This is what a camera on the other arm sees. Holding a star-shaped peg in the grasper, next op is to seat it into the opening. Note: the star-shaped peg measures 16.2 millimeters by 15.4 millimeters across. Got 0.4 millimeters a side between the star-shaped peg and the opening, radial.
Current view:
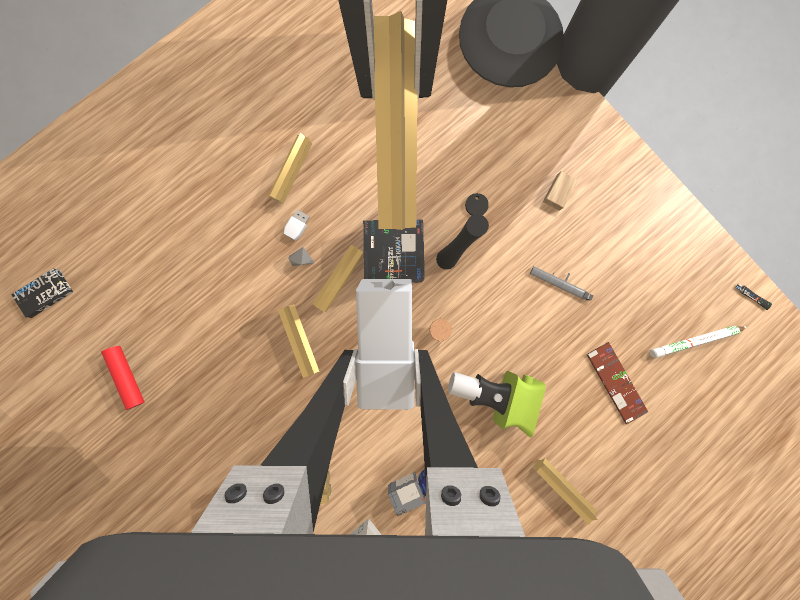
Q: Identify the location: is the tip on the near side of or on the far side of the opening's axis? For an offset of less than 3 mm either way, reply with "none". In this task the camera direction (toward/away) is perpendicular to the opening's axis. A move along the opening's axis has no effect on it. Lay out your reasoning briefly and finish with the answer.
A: Tip at (395, 227), opening at (385, 284)
Gap along the axis ≈ 25.8 mm
Pushed straight in, it lands at (396, 287)
Its miss has a component of 2.5 px to the near side
Scale that way ≈ 0.56 px/mm
Offset = 2.5 / 0.56 = 4.5 mm
Final answer: Near side
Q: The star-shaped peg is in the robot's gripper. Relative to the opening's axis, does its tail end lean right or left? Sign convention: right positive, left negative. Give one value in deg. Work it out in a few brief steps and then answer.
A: Tip at (395, 227)
50 mm back along its center line: (394, 89)
If it were straight, that would be at (395, 90)
The difference has a component of 0.9 px left
At about 2.7 px/mm, that's 0.9 / 2.7 = 0.3 mm
Its tail end leans asin(0.3 / 50) = 0° that way
Final answer: 0
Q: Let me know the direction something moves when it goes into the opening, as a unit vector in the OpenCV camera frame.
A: [0.00, 0.96, 0.29]
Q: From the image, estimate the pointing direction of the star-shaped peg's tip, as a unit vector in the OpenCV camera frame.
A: [0.01, 0.94, 0.33]
